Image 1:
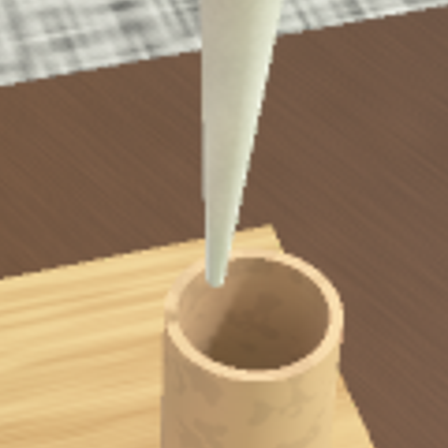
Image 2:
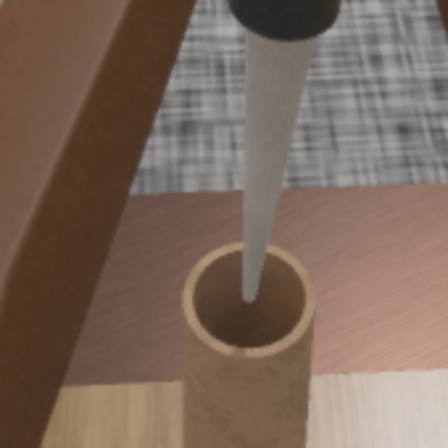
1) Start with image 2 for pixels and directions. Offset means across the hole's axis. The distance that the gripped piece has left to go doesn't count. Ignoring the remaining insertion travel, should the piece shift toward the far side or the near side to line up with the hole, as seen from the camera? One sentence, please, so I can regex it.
It should shift toward the far side.
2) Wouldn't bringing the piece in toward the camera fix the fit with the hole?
No
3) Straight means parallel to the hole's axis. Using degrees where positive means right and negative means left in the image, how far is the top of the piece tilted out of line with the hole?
3.4°
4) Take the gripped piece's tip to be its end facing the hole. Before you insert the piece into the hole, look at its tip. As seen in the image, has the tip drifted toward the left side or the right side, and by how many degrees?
The left side, 3.4 degrees
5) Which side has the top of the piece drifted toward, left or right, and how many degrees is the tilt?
Right, 3.4°
